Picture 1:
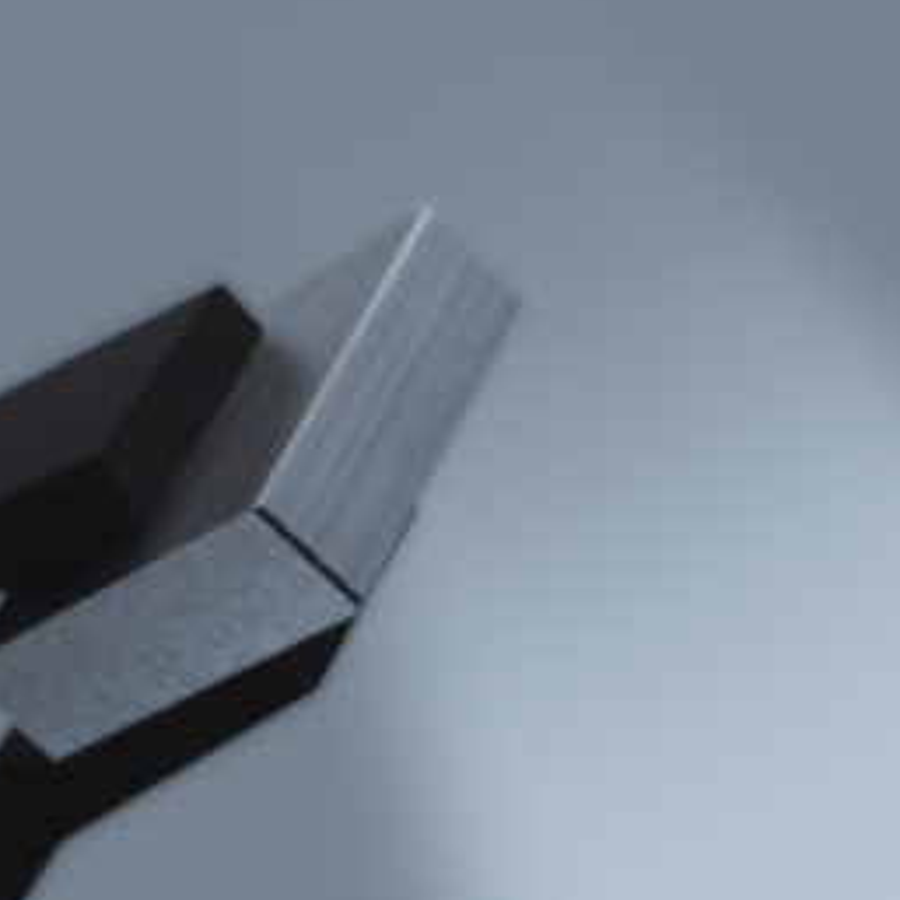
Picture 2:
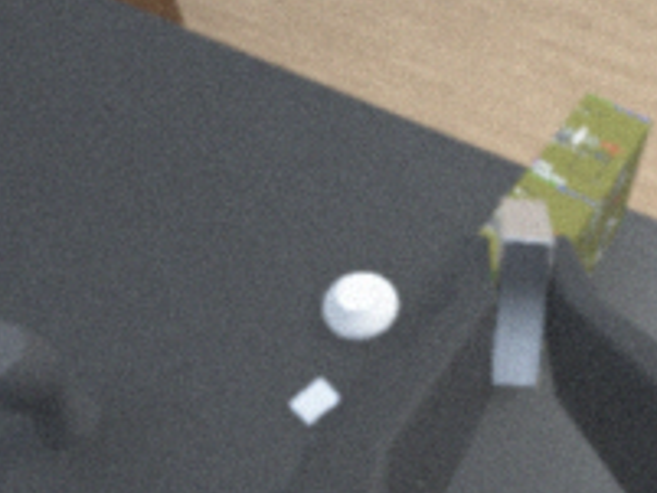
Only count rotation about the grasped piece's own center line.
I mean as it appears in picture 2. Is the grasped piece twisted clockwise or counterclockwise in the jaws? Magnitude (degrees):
4° clockwise

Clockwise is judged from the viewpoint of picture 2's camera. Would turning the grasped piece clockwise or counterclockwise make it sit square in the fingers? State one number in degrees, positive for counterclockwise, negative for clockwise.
+4

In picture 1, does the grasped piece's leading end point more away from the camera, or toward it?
Toward

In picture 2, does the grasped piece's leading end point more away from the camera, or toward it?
Away
